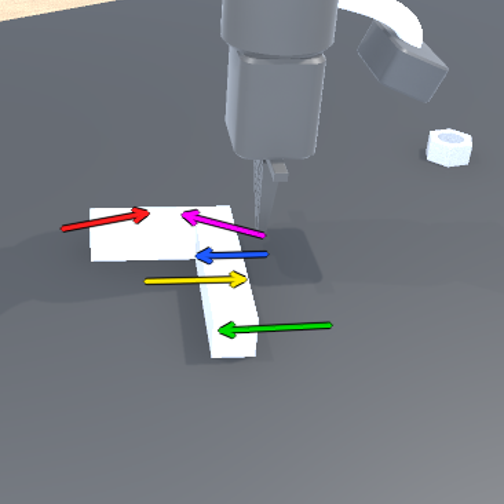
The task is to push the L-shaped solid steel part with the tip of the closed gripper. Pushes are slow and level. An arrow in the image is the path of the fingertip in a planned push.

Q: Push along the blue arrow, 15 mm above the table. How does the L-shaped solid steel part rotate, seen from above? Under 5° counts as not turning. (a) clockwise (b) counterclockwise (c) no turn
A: c
